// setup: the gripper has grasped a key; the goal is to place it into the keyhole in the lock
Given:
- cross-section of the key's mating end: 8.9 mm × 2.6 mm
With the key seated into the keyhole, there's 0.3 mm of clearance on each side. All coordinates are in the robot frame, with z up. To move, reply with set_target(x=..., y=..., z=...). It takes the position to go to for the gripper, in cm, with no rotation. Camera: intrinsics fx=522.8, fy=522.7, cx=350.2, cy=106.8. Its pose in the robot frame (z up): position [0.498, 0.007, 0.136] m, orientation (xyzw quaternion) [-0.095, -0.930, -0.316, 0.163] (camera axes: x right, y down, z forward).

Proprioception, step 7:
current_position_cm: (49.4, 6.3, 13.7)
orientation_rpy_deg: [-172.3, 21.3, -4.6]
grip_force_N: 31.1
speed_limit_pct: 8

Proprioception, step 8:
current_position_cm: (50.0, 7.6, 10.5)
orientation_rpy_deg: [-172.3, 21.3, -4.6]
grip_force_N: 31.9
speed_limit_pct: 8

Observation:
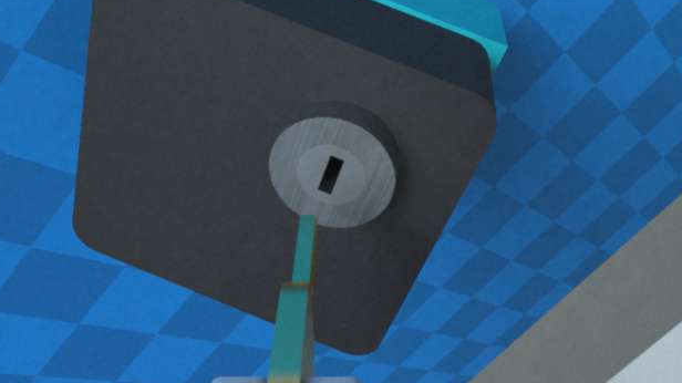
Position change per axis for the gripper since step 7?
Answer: (0.6, 1.3, -3.2)
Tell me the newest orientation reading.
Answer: [-172.3, 21.3, -4.6]
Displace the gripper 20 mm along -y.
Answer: set_target(x=50.0, y=5.6, z=10.5)
